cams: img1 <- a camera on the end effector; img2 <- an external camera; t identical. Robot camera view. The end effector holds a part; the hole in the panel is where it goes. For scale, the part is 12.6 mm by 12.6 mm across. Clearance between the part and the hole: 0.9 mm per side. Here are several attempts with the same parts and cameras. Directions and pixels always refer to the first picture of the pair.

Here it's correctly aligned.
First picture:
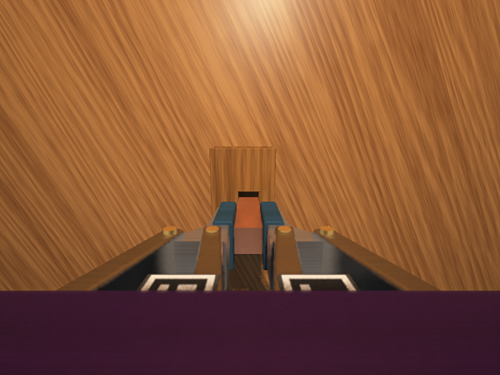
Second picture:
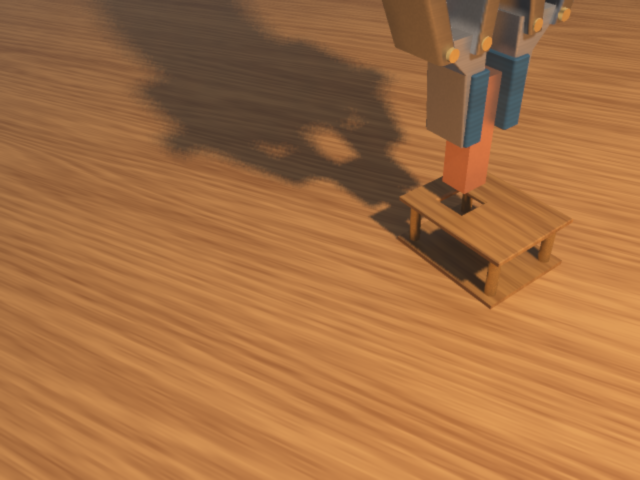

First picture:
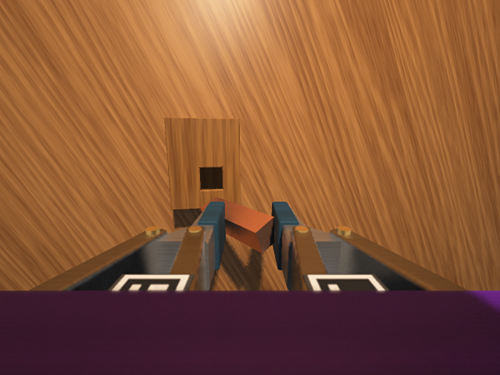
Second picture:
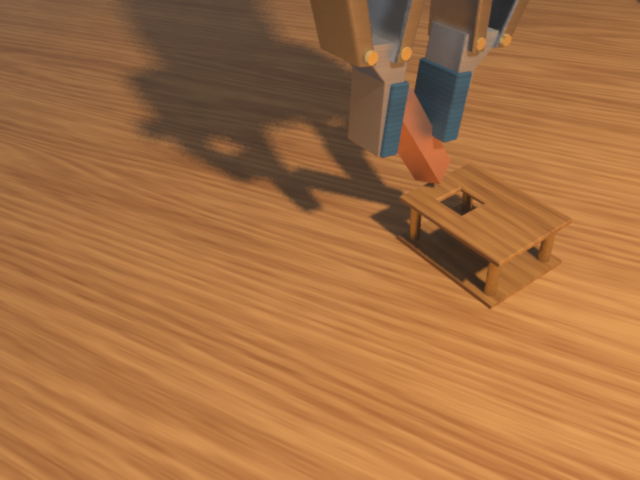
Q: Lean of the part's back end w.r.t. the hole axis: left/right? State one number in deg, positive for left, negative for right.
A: -31
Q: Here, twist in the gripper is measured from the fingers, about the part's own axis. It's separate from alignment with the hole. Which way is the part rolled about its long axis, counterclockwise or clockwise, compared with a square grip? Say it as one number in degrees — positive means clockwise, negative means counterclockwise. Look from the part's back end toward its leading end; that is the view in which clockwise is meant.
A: -22
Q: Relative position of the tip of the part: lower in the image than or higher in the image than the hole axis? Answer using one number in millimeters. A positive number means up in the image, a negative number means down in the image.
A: -19

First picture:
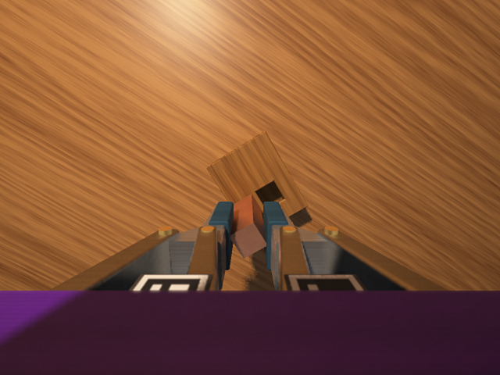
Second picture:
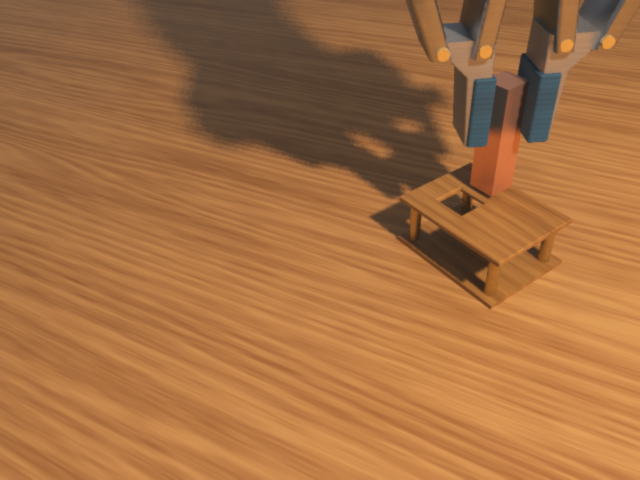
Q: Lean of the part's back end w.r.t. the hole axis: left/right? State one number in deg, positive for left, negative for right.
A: 0
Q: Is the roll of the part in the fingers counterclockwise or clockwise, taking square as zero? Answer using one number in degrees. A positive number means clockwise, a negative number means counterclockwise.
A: -31
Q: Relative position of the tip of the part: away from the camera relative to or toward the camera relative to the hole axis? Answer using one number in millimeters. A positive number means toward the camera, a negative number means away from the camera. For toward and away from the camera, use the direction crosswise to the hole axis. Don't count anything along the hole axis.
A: -4
